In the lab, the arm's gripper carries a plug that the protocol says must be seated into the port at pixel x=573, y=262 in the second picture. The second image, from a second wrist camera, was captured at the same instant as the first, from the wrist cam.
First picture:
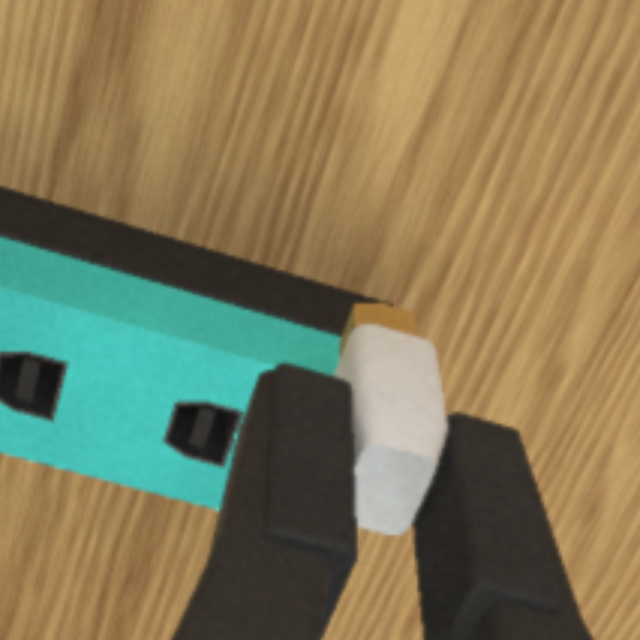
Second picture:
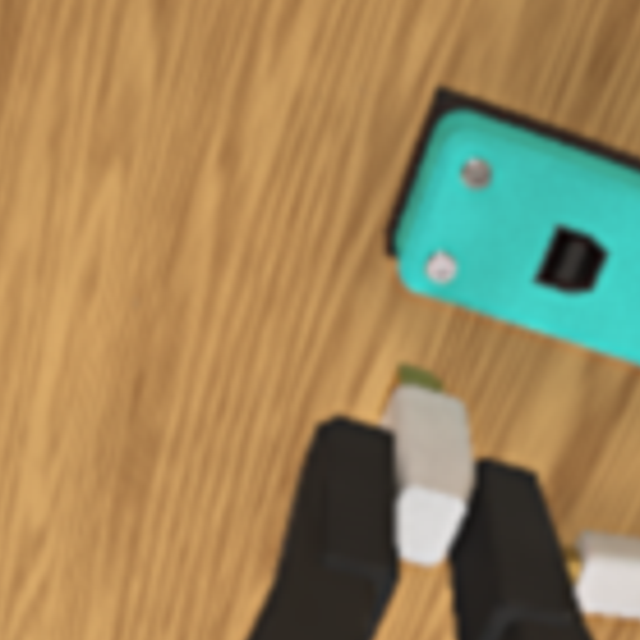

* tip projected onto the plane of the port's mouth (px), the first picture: (374, 312)
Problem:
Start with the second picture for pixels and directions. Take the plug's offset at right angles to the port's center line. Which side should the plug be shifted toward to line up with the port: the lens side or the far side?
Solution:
the lens side
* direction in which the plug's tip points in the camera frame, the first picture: [0.00, -0.56, 0.83]
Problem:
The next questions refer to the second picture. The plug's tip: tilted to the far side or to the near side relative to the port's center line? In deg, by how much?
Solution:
near side, 2°
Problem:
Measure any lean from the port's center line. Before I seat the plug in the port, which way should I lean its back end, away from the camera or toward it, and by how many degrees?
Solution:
Toward the camera, by 2 degrees.
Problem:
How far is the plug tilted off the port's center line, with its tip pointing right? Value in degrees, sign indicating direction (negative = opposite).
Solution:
+1
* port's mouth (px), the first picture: (201, 431)
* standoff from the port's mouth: 5 mm
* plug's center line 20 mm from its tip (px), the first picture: (380, 417)
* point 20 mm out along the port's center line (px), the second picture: (600, 315)
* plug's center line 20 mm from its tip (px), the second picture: (418, 464)
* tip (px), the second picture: (413, 391)
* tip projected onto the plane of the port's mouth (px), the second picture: (411, 376)
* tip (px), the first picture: (374, 331)
